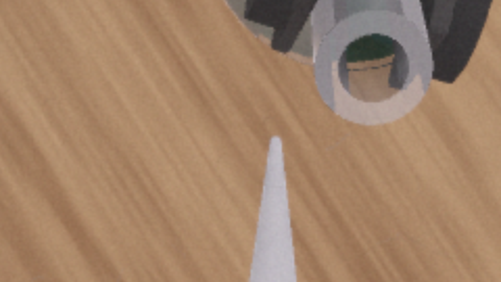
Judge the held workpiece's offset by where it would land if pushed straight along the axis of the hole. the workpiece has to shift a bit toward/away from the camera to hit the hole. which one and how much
toward, 4 mm

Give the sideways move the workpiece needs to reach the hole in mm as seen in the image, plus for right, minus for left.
+11 mm

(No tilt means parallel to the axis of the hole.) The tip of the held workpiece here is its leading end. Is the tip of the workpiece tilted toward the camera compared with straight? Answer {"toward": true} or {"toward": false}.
{"toward": true}
